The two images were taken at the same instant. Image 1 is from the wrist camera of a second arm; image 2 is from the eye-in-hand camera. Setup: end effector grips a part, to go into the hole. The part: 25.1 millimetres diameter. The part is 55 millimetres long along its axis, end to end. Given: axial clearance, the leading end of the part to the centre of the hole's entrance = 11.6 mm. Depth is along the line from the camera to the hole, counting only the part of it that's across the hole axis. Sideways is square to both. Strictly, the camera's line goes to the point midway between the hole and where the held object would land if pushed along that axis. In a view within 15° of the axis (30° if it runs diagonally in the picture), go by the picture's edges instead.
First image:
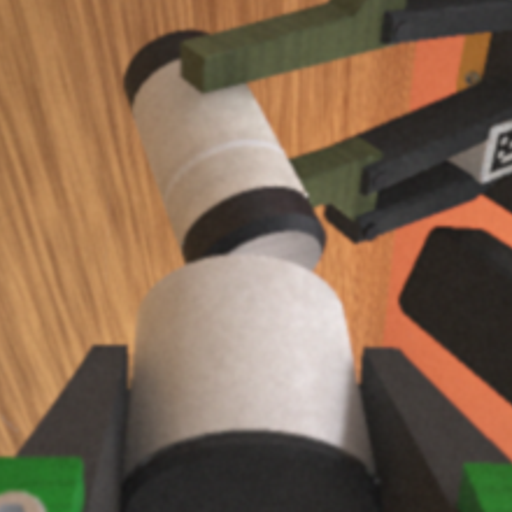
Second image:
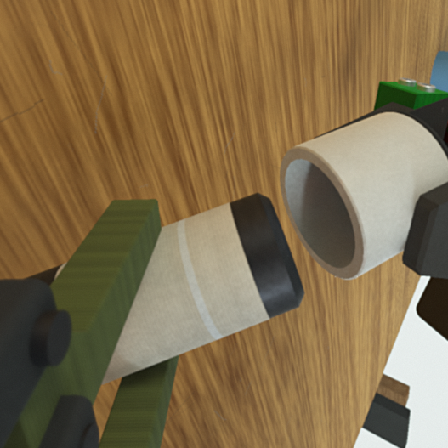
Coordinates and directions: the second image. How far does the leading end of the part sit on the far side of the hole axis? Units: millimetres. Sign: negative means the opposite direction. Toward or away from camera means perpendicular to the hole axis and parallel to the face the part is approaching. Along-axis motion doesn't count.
-4
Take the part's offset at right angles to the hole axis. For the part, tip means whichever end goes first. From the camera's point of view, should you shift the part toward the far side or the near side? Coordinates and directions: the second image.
The far side
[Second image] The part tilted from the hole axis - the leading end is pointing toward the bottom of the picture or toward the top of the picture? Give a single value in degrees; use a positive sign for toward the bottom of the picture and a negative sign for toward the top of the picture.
5.0
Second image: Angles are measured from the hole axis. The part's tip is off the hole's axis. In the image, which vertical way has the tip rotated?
Down
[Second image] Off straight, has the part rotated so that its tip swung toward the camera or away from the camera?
Toward the camera
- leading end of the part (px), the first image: [264, 270]
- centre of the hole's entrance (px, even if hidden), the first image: [239, 325]
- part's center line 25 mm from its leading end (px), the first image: [218, 165]
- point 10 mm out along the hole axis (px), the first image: [236, 277]
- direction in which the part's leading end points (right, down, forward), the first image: [0.29, 0.65, -0.70]
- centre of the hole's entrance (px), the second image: [316, 213]
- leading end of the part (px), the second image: [286, 244]
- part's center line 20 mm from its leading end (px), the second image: [196, 278]
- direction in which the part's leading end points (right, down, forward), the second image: [0.94, -0.34, 0.08]
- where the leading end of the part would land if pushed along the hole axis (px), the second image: [329, 223]
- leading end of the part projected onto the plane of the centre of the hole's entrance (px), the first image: [270, 326]
